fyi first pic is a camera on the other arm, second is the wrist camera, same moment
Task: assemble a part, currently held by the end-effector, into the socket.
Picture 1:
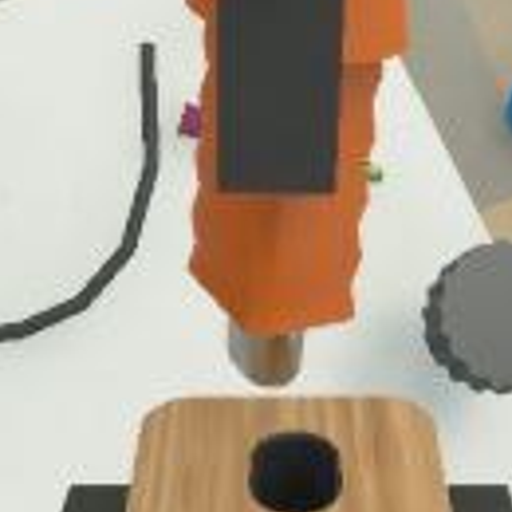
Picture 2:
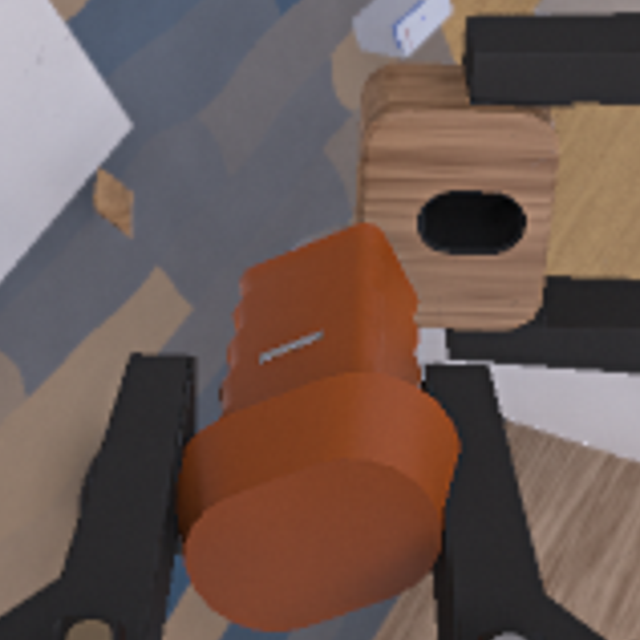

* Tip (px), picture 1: [261, 365]
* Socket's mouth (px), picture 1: [295, 471]
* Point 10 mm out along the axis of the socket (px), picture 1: [295, 409]
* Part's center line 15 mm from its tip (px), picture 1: [270, 277]
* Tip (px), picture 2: [331, 250]
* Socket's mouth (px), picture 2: [471, 223]
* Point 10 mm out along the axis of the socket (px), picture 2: [477, 260]
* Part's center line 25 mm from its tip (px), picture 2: [325, 338]
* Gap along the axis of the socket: 1.9 mm
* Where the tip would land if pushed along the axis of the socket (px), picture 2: [331, 243]
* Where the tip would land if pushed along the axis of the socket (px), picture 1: [262, 376]

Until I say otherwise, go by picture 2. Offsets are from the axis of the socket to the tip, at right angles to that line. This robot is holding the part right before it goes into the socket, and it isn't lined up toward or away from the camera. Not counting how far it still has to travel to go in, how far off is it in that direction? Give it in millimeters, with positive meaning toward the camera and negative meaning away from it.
-2.2 mm

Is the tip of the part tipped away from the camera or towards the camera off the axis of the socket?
Away

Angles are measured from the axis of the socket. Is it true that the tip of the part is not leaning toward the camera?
Yes

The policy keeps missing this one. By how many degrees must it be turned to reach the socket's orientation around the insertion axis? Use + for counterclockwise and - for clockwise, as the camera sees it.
-28°

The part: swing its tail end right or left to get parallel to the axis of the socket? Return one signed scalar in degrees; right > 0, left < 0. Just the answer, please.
1

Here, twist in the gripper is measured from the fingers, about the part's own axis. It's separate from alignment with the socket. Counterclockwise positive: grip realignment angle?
-28°

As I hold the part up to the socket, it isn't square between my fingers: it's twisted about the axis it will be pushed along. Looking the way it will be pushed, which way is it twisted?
Counterclockwise

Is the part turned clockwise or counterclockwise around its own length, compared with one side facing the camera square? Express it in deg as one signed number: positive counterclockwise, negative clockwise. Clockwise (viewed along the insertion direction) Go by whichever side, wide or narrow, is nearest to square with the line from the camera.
29
